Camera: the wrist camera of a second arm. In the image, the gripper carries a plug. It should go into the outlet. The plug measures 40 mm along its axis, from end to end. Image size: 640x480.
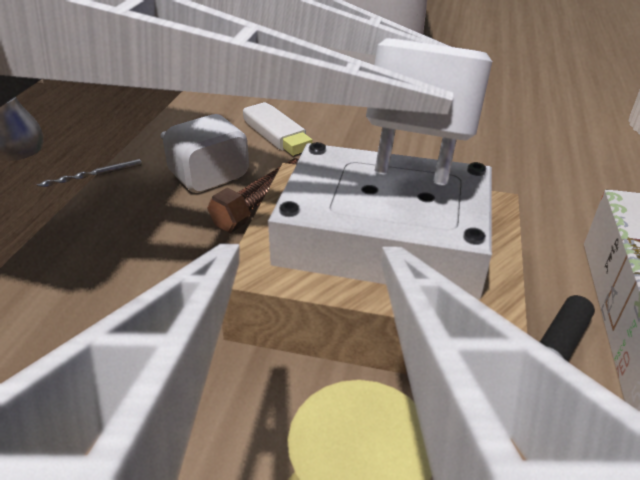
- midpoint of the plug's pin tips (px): (410, 178)
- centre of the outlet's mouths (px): (397, 193)
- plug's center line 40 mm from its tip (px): (435, 47)
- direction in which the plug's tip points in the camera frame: [-0.15, 0.95, 0.29]
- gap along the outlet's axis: 9.4 mm
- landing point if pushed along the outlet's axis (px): (407, 202)
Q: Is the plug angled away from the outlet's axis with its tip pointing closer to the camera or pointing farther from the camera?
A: closer
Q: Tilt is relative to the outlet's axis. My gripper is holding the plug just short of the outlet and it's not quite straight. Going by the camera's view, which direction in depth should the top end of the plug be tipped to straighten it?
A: Toward the camera
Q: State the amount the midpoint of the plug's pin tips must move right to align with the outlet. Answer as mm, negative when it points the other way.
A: -3.4
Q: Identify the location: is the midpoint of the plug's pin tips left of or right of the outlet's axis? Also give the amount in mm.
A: right, 3.4 mm
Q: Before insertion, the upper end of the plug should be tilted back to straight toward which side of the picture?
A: Left
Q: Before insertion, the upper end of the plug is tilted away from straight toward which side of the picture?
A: Right
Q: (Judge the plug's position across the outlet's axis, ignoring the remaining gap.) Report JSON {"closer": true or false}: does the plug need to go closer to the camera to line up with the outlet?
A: {"closer": false}
